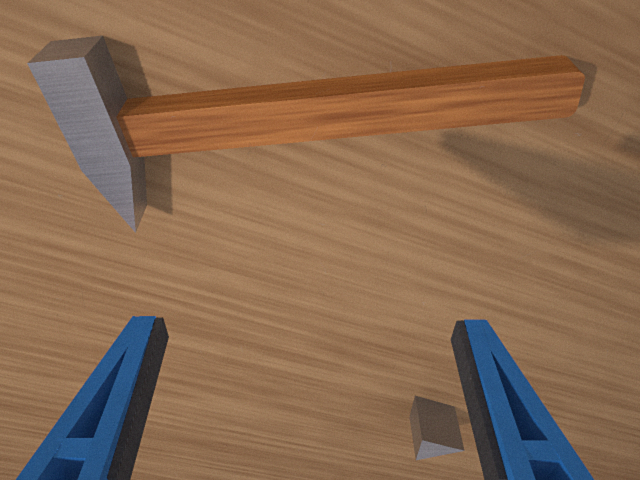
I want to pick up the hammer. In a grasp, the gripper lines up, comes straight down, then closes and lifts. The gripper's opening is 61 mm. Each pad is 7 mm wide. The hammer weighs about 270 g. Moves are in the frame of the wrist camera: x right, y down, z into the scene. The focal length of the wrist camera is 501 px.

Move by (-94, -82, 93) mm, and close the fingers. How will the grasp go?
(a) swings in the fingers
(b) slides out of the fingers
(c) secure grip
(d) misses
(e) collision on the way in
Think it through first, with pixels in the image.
Open fingertips: (2, 79) and (156, 82)
Their height above the table: 9 mm
Way in: clear.
The fingers overlap it by 12 mm from their tips.
Width at the pads: 21 mm
Once gripped, the pads press on it about 5° from head-on.
Weight: about 270 g
Center of mass: (132, 125), 24 mm horizontally from the middle of where it's gripped
The pads can hold that.
Answer: c

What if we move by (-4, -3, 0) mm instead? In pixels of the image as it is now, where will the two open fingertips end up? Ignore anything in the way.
(146, 311) and (432, 314)

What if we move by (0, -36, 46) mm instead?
(213, 183) and (413, 186)
